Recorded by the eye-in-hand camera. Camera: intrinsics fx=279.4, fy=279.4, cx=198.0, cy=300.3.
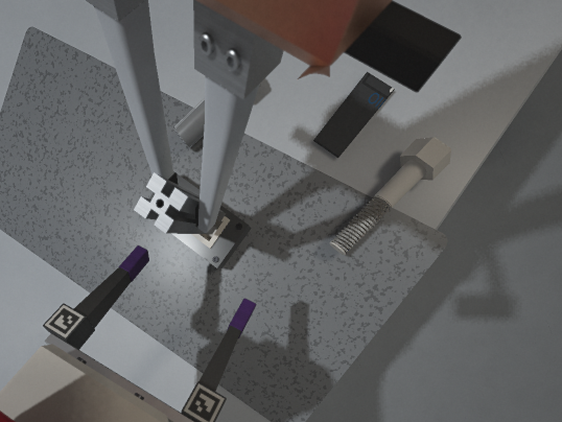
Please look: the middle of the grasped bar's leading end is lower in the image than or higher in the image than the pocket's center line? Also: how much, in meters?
higher, 0.0052 m
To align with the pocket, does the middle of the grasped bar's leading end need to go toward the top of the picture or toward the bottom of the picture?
down
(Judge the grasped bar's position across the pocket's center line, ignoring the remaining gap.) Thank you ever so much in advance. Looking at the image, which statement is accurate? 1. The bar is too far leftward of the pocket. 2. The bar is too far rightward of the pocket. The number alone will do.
2
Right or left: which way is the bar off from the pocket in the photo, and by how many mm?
Right, 3.6 mm
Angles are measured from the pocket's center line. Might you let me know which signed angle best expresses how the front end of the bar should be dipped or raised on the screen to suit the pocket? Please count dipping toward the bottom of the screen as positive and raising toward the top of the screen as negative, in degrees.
+6°
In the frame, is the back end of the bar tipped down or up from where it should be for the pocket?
down
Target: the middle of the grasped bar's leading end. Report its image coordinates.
(209, 217)
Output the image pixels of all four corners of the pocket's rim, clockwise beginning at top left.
(204, 207), (223, 221), (209, 241), (190, 227)
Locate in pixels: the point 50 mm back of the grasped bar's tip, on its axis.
(192, 212)
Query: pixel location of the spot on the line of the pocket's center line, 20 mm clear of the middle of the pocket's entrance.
(200, 220)
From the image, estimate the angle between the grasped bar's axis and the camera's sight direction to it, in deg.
13°
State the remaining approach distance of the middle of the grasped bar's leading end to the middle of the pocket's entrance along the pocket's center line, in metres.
Hard to tell at this size: roughly 0.0010 to 0.0270 m. A closer look would settle it.
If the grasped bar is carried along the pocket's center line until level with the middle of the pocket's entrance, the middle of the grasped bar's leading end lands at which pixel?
(210, 218)
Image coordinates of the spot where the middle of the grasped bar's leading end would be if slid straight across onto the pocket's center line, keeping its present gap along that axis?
(205, 223)
